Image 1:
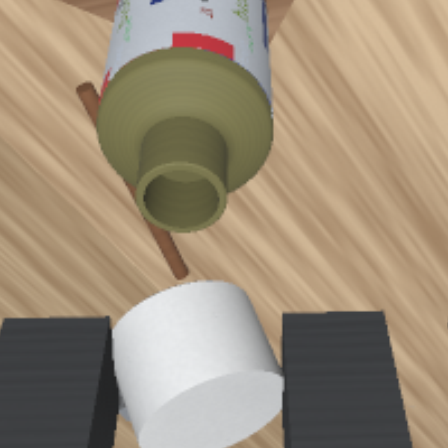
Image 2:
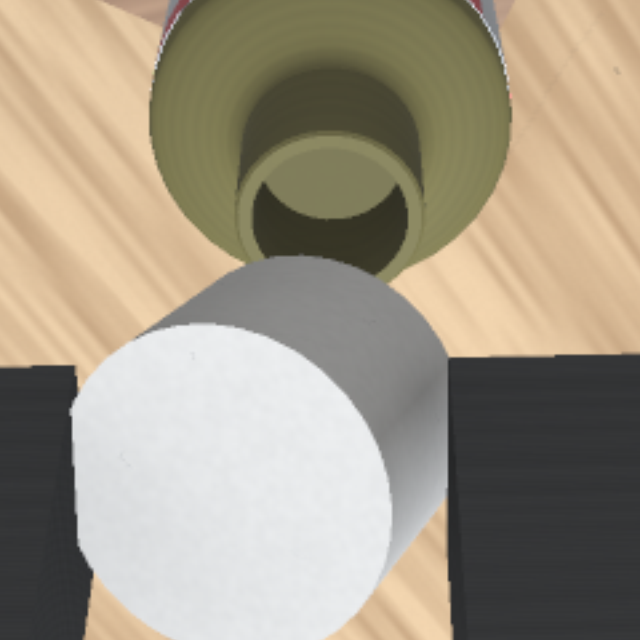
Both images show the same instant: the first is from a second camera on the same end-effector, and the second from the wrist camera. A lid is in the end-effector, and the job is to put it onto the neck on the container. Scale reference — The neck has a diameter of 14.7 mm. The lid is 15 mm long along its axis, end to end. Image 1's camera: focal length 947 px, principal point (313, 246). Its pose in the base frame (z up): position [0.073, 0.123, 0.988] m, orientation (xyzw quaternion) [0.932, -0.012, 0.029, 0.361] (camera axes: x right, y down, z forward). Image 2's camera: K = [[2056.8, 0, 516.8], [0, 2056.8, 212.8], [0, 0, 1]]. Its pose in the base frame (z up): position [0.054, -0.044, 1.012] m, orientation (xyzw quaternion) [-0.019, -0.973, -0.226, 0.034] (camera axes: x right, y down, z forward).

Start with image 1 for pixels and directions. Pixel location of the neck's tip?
(181, 199)

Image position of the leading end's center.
(180, 326)

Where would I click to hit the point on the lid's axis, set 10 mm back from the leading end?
(203, 386)

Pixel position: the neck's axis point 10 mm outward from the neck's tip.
(178, 241)

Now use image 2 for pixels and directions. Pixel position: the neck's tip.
(330, 219)

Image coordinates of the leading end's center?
(313, 408)

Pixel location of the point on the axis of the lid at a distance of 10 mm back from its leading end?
(254, 464)

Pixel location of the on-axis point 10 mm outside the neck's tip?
(329, 280)

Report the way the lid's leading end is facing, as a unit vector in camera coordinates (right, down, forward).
[0.26, -0.25, 0.93]

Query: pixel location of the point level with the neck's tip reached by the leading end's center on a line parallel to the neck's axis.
(318, 219)

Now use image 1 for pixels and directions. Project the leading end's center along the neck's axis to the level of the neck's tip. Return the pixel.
(187, 199)

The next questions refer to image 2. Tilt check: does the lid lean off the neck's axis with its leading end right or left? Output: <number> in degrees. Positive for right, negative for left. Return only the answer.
20.1

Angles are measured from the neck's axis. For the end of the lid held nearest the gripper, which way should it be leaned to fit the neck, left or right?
right

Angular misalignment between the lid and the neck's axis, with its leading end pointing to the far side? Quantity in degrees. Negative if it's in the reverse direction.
10.2

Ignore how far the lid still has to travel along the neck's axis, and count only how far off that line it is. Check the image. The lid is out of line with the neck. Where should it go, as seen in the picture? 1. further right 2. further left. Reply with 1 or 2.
1

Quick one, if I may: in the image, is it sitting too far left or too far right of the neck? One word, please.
left
